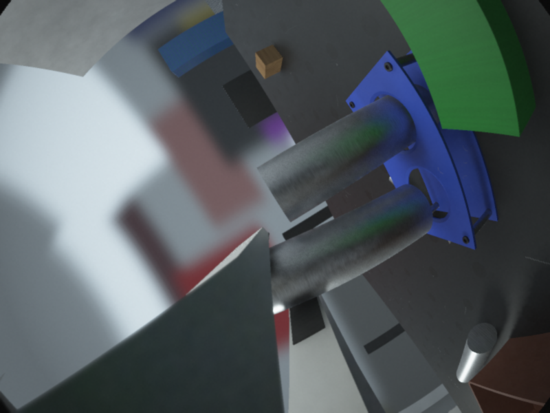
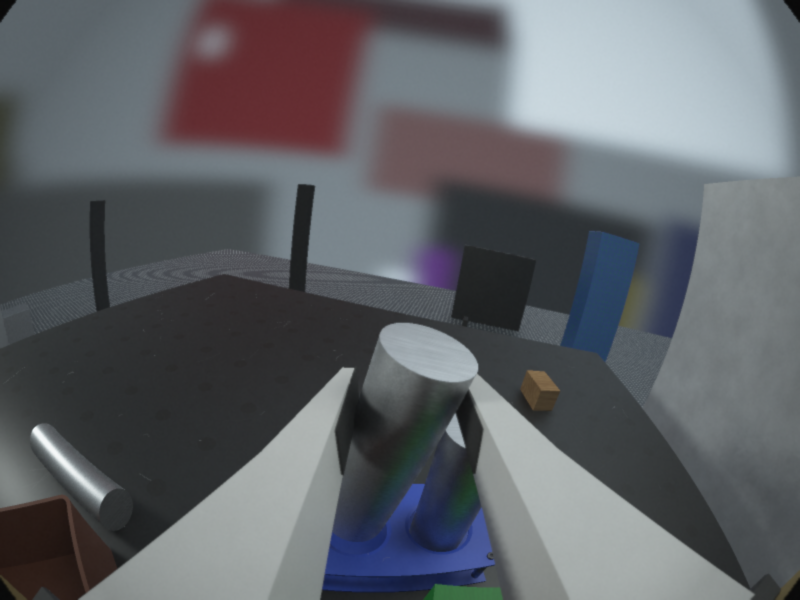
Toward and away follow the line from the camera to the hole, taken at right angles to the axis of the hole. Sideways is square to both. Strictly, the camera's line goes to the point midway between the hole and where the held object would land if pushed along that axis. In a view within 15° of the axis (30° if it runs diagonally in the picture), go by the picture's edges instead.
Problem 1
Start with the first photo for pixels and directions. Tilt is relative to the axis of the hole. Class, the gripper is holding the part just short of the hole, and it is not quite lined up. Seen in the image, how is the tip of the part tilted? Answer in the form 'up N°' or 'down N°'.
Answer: down 6°

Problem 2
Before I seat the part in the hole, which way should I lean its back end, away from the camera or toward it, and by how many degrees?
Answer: Away from the camera, by 9 degrees.

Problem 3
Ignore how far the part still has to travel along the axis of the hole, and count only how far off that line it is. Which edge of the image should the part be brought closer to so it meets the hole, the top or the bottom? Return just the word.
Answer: top

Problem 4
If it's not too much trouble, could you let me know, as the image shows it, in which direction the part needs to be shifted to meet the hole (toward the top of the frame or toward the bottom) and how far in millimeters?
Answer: Toward the top of the frame, 2 mm

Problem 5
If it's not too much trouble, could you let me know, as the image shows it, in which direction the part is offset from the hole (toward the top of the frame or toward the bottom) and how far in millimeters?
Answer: Toward the bottom of the frame, 2 mm
